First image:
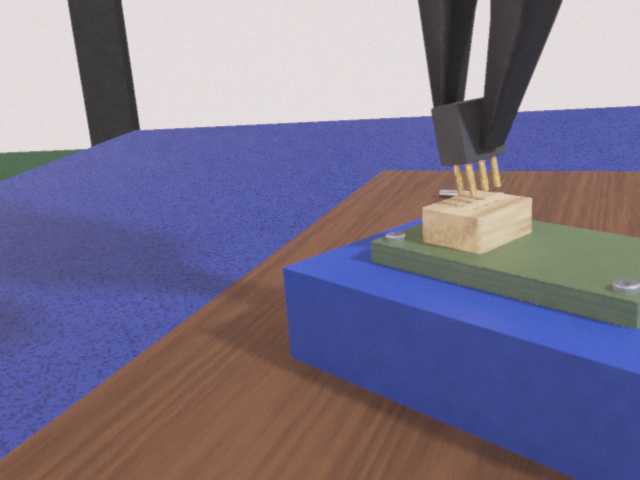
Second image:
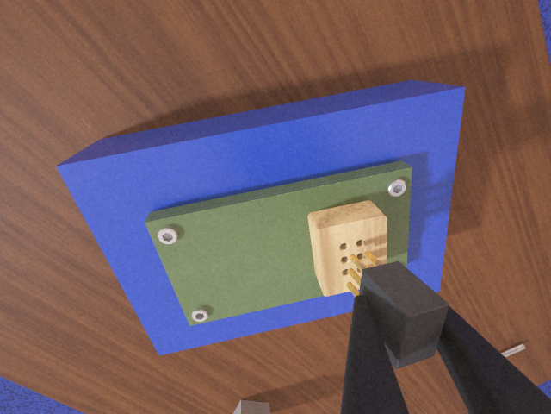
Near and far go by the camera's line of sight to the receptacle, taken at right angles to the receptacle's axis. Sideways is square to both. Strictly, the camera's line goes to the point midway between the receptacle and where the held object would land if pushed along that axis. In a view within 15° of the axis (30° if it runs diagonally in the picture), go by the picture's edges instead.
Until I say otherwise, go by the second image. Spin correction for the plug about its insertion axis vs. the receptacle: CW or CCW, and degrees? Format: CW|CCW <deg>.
CCW 9
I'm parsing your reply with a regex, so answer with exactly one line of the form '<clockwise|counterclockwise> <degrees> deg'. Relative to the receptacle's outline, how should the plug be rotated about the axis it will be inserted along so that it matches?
counterclockwise 9 deg
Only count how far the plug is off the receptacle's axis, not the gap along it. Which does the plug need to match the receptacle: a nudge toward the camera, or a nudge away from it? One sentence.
It needs a nudge toward the camera.
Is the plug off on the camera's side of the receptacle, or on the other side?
the other side
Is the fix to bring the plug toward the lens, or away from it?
Toward the lens, 1.3 mm.
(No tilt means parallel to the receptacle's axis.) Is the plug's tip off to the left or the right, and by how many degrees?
The left, 10°
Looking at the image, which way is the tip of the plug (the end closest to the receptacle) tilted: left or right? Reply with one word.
left
